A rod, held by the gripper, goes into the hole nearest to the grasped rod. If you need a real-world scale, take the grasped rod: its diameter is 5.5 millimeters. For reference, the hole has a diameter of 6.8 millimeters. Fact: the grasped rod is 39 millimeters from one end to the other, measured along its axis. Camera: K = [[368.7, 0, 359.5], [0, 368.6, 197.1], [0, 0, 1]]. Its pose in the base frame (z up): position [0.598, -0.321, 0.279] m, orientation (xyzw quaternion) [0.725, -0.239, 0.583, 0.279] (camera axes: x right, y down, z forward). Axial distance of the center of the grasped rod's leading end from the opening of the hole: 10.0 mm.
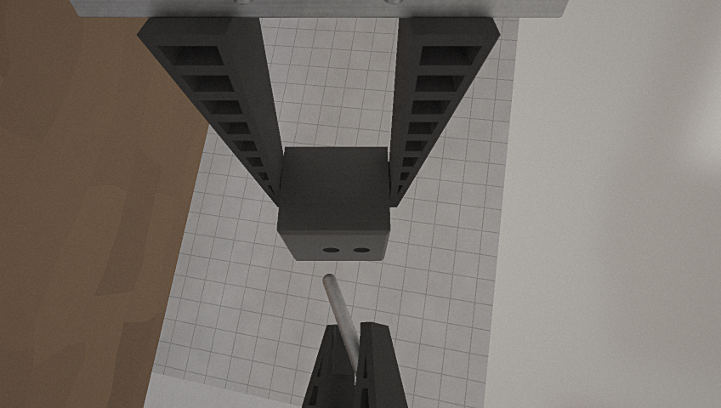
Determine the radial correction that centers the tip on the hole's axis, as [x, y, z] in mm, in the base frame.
[0.4, -0.5, 1.1]

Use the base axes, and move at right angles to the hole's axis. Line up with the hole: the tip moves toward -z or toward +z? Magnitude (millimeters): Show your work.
Move to the right ≈ 1.2 mm, along [0.24, -0.10, 0.97]
Move further from the camera ≈ 0.4 mm, along [0.35, -0.92, -0.18]
z: 1.2 × 0.97 + 0.4 × -0.18 = 1.1 mm
=> 1.1 mm +z

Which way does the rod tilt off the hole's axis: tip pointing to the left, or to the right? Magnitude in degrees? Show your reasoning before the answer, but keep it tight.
Tip at (327, 274)
30 mm back along its center line: (354, 349)
If it were straight, that would be at (324, 358)
The difference has a component of 30.0 px to the right
At about 2.83 px/mm, that's 30.0 / 2.83 = 10.6 mm
Its tail end leans asin(10.6 / 30) = 21° that way, so its tip points to the left
=> 21° left

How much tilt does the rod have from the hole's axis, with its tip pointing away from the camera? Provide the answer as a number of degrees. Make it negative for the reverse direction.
12
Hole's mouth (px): (331, 250)
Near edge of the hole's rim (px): (331, 247)
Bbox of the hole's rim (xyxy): [322, 247, 339, 252]
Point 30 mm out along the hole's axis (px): (328, 328)
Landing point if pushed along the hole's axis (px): (328, 249)
